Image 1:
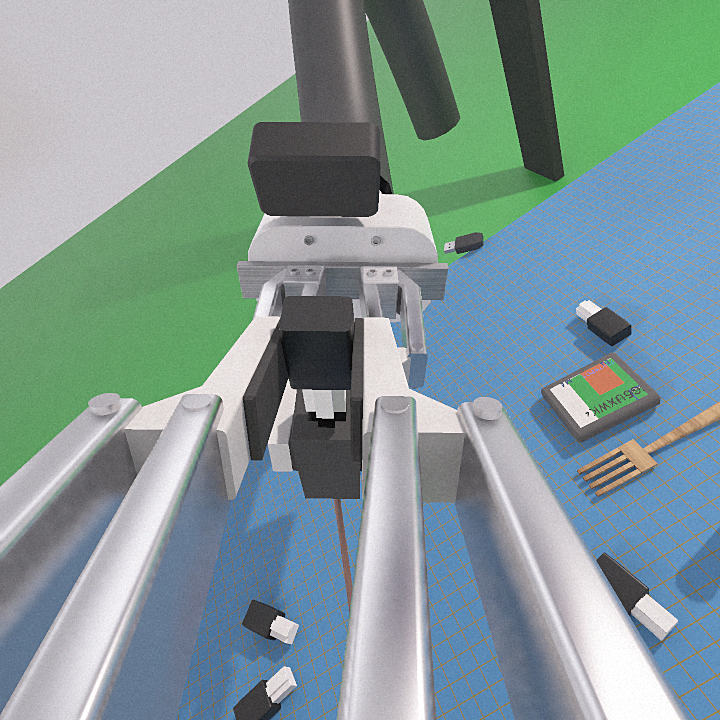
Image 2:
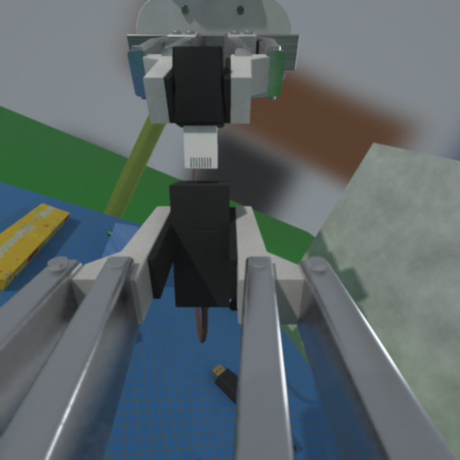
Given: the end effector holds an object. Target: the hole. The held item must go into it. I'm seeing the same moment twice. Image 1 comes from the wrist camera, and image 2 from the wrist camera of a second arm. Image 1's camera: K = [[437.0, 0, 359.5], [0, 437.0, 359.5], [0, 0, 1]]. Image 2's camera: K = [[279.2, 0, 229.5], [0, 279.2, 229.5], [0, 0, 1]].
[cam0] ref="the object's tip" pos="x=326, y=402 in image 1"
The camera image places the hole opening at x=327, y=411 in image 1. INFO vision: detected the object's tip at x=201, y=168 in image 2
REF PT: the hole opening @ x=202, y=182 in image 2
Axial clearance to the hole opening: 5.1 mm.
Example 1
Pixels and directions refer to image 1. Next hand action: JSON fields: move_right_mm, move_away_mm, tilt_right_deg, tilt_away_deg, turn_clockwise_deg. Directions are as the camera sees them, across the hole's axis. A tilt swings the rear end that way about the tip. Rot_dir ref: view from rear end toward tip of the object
{"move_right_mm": 0.0, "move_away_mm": 0.0, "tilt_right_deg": 0, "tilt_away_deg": 0, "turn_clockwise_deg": 0}
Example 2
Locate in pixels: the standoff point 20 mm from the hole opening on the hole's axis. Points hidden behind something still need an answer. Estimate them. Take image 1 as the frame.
x=323, y=373
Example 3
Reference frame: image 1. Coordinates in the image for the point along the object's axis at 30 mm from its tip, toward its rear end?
x=319, y=337
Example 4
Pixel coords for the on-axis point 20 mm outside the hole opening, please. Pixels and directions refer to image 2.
x=200, y=126
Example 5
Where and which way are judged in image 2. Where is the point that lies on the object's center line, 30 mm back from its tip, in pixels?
x=199, y=80
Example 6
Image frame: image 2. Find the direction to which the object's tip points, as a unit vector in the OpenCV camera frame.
[0.00, 0.97, 0.24]
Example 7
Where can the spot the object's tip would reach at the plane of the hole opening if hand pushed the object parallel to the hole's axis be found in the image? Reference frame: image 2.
x=202, y=182
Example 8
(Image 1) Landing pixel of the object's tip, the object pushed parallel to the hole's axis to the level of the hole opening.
x=327, y=411
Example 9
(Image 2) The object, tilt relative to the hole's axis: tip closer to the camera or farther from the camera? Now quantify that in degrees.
0°
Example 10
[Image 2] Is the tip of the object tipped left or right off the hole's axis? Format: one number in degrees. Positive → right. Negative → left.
0
